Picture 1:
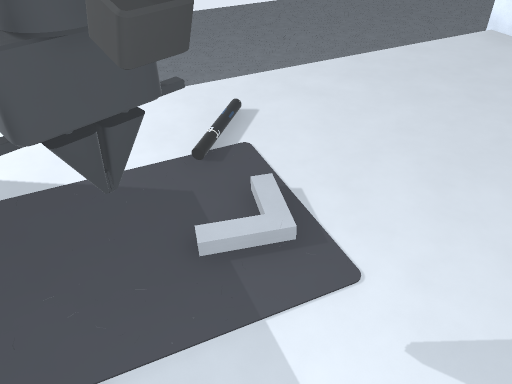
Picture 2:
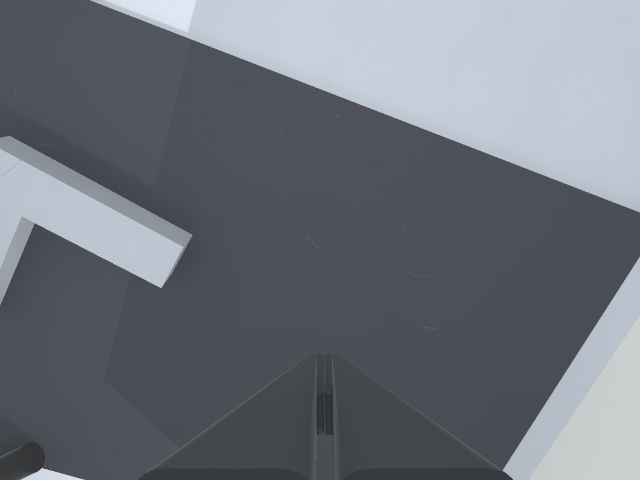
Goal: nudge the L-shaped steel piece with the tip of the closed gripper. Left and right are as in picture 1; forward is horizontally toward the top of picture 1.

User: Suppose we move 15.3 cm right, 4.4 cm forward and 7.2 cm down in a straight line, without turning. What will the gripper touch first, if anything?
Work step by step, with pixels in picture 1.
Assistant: Path of the gripper's tip: (107, 188) to (325, 223)
Height above the table: 10.8 cm to 3.6 cm
Nothing is in the way.
Answer: Nothing
